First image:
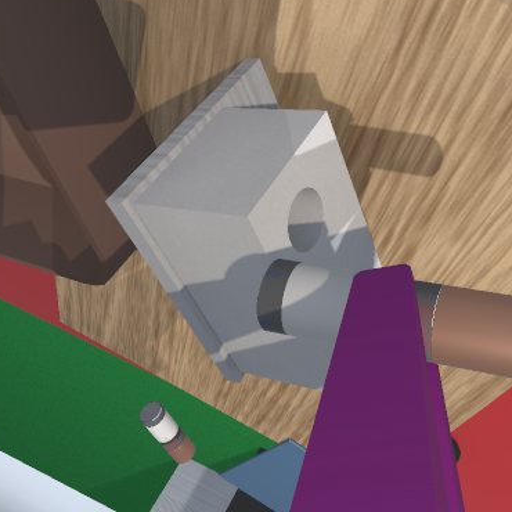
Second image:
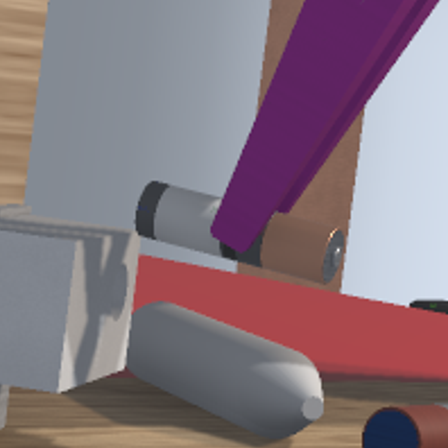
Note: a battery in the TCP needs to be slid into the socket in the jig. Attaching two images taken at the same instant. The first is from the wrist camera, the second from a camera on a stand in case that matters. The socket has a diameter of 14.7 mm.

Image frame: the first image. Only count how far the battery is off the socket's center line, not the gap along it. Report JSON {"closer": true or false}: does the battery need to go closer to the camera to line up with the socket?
{"closer": false}
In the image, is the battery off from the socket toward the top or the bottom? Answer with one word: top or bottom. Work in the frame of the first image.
bottom
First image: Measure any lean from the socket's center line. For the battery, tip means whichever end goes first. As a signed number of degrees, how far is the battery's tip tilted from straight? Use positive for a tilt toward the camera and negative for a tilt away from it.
+9.9°
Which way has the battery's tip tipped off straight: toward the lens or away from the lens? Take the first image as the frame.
Toward the lens, by 9.9°.
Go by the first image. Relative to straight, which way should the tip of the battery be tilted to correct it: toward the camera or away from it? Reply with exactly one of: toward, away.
away
